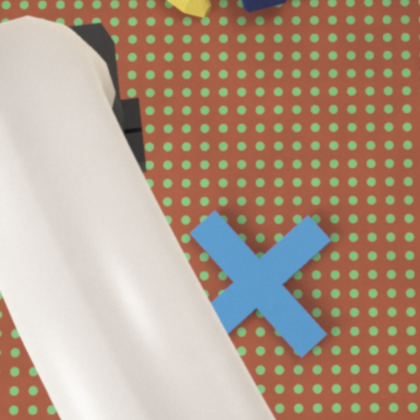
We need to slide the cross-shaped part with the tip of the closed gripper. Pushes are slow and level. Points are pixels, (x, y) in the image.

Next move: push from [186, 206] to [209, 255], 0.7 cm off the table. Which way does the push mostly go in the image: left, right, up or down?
down

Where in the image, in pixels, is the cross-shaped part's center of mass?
[258, 283]

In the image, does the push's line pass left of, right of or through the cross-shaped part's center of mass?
Left of it

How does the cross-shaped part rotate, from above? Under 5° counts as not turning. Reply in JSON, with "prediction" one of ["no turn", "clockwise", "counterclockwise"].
{"prediction": "counterclockwise"}
